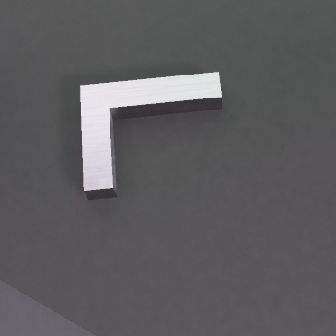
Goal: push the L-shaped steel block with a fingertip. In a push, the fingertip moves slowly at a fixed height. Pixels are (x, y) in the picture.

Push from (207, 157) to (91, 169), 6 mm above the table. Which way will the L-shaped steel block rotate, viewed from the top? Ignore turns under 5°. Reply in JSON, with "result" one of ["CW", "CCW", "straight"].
{"result": "CW"}

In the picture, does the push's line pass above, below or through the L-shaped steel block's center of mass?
Below it

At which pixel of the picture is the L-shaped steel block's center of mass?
(132, 117)
